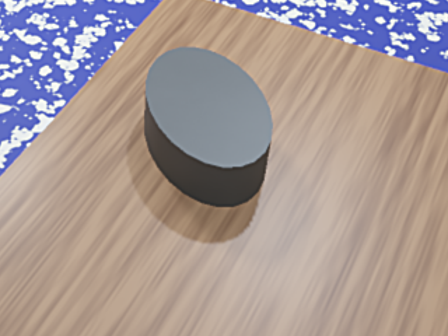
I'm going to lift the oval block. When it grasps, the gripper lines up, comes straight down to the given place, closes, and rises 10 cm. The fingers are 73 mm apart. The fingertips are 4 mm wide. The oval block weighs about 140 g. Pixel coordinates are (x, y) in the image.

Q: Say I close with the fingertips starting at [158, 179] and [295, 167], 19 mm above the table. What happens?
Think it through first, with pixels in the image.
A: Way in: clear.
The fingers overlap it by 11 mm from their tips.
They meet a corner or a slope.
That's too steep for friction to hold.
Answer: It slips out as the fingers close.
